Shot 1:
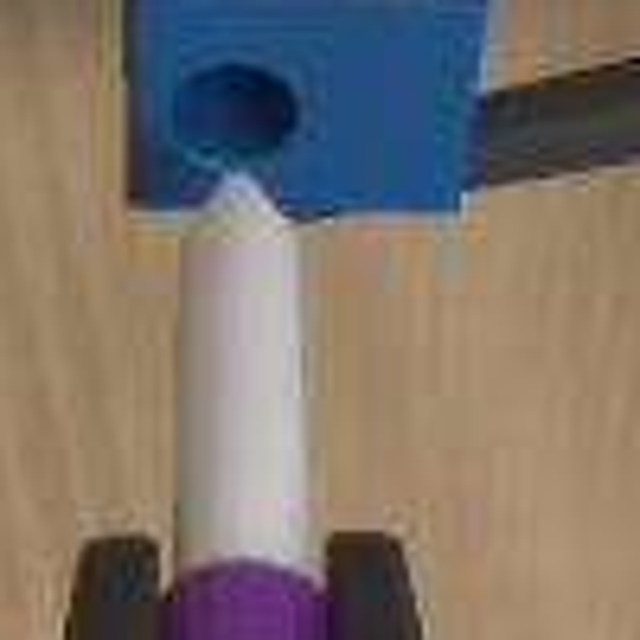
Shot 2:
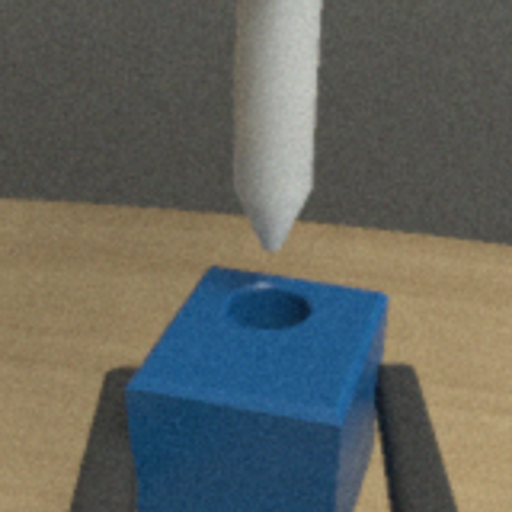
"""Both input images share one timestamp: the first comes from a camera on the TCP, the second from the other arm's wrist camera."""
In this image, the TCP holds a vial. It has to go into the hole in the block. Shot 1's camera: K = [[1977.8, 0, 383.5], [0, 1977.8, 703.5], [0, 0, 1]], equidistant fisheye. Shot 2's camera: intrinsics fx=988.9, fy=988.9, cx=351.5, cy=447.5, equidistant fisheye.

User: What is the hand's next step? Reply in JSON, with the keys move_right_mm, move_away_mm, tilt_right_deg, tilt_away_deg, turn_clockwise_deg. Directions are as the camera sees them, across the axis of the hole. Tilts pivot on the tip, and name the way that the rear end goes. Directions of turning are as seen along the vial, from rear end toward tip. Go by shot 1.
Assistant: {"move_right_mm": -0.6, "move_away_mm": 0.3, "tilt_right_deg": 0, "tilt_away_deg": 0, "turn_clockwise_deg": 0}
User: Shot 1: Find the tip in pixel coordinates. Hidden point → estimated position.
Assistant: (237,182)
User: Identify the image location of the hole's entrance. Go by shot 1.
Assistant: (232,118)
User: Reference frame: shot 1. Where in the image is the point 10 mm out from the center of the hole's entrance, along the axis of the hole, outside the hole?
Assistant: (232,180)
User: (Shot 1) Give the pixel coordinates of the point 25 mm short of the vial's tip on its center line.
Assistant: (239,360)
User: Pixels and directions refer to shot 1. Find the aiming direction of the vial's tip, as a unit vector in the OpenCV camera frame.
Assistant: [-0.05, -0.82, 0.57]
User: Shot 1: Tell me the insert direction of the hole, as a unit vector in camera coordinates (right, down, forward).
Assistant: [-0.05, -0.82, 0.57]
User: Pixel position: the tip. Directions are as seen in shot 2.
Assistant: (271,247)
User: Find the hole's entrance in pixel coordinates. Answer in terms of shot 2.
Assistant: (268,305)
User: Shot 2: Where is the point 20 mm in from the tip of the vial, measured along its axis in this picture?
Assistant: (274,123)
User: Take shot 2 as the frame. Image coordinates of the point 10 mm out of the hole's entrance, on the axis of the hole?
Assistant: (270,249)
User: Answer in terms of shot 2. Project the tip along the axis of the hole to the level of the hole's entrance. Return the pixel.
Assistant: (269,307)
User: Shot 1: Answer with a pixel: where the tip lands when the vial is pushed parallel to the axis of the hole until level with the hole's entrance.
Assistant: (237,116)
